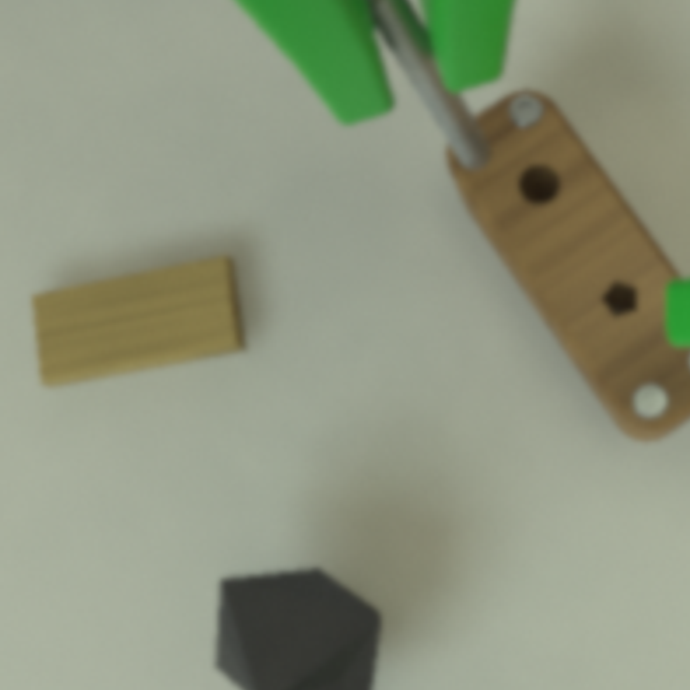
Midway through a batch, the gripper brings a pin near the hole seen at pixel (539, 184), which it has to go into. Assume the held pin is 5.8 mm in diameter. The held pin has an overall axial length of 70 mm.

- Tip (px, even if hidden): (476, 154)
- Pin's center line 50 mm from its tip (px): (409, 42)
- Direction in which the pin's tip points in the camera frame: [0.15, 0.25, 0.96]
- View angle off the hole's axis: 16 degrees
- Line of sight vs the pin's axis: 21 degrees
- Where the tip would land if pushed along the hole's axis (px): (478, 162)
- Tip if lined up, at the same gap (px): (538, 177)
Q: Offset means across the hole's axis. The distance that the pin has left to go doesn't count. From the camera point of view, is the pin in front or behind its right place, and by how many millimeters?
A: Behind, 7 mm
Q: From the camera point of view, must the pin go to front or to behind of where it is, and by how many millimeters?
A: To front, 7 mm
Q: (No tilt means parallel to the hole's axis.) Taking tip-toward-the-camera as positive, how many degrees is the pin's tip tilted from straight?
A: 2 degrees
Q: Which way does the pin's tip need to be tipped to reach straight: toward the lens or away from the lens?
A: Away from the lens, by 2°.
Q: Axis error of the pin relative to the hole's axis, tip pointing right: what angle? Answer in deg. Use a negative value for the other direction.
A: 4
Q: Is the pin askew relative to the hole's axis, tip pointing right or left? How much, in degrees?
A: Right, 4 degrees
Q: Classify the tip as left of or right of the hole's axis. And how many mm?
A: Left, 9 mm
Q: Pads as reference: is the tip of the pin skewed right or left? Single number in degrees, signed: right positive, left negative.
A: 7
